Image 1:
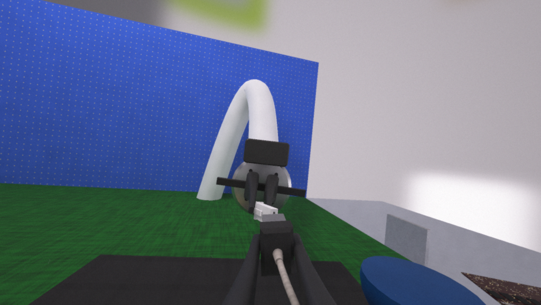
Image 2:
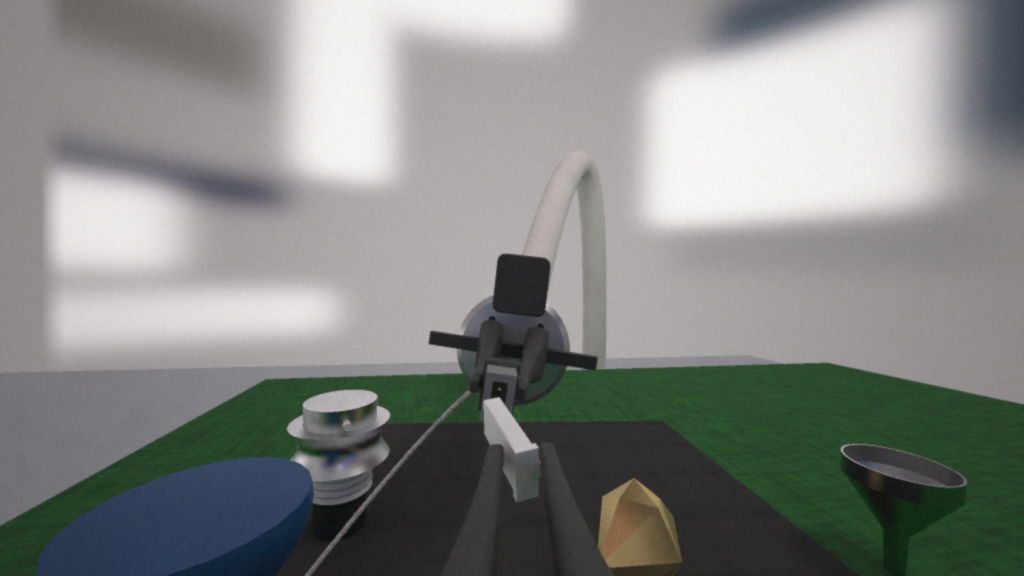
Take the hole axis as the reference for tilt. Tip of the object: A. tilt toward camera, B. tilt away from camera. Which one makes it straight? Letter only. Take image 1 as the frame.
B
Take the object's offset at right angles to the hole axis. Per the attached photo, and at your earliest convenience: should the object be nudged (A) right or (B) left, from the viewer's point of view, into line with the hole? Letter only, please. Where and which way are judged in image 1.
B
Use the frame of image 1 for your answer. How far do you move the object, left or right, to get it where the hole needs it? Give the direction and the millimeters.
1.7 mm left
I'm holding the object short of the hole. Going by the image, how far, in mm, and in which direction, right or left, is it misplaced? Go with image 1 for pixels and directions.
1.7 mm, right
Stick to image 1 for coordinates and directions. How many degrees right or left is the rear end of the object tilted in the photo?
21° left.
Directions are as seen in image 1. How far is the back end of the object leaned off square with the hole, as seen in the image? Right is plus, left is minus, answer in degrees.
-21°
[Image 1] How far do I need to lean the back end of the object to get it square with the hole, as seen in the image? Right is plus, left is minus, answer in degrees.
21°
